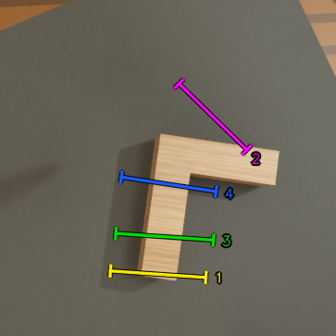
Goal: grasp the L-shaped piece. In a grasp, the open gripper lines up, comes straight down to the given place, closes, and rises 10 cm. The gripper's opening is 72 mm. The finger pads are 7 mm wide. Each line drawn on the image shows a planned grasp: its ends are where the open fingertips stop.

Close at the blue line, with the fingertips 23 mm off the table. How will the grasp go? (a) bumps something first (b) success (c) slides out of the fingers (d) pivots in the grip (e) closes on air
b
